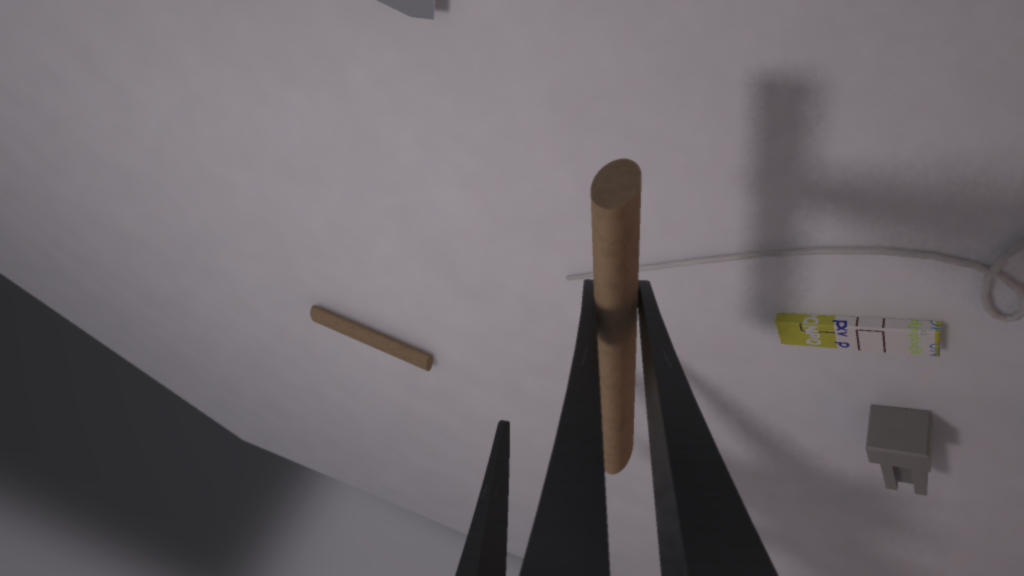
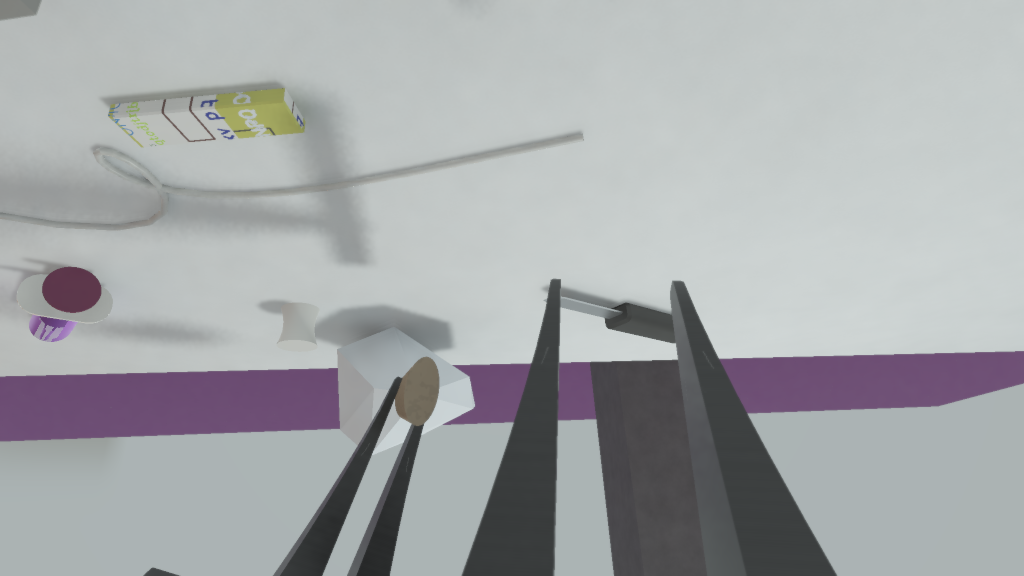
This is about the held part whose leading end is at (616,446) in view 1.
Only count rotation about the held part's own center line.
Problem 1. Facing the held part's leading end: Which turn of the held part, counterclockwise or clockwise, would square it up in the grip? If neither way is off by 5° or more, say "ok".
clockwise
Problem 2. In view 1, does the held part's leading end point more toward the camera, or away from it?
away
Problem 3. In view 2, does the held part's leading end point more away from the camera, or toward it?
toward
